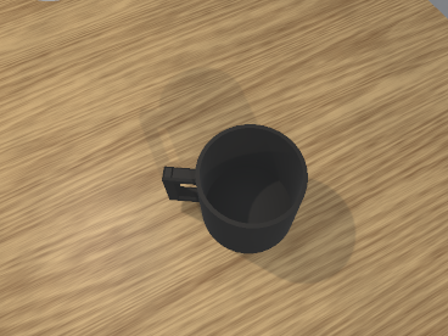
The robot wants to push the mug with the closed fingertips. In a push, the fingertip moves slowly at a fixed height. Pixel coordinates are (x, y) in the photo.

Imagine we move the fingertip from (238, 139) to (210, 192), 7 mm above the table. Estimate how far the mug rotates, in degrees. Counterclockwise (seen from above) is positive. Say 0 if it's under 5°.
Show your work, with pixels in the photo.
In the photo, it goes mostly down.
The center of mass is at (242, 194). Projected to the push's height, it's at (241, 204).
The push's line passes left of the center of mass.
Pushing down, left of the center of mass, turns it counterclockwise.
Answer: 32
